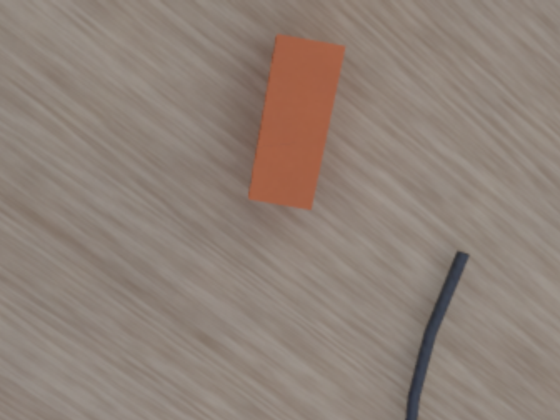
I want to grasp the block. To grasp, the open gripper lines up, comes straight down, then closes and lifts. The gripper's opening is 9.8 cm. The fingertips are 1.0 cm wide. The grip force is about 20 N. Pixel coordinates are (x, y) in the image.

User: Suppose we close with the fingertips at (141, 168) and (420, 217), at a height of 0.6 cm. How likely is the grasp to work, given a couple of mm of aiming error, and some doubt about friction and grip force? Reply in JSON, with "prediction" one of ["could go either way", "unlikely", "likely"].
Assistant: {"prediction": "likely"}
